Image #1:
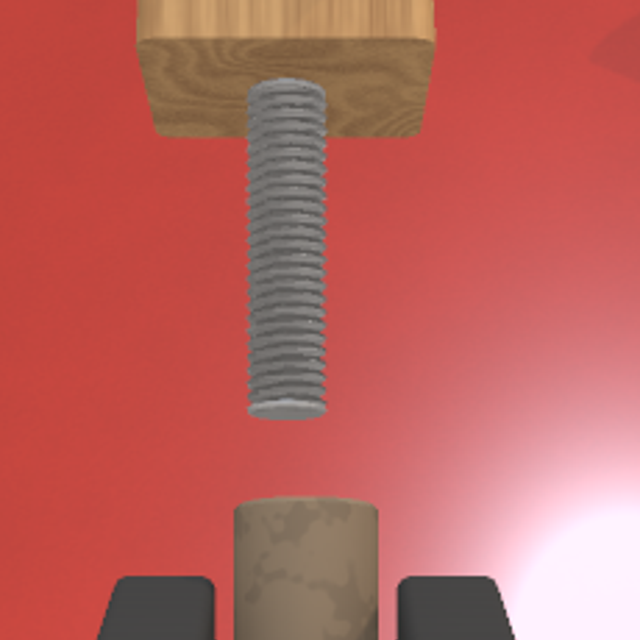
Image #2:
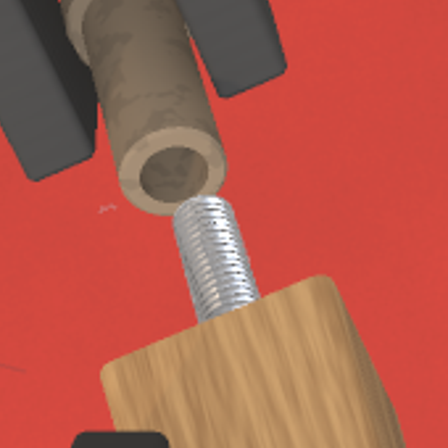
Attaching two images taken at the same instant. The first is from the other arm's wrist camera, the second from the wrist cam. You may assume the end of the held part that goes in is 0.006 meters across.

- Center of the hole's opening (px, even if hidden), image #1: (306, 505)
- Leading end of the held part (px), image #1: (286, 413)
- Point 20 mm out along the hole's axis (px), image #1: (306, 232)
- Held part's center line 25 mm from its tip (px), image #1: (286, 75)
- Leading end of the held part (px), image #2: (202, 218)
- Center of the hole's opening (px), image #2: (174, 175)
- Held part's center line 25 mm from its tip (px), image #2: (257, 407)
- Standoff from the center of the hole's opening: 6.8 mm
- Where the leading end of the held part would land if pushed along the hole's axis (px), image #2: (189, 172)
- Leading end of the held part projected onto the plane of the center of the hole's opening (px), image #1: (286, 506)
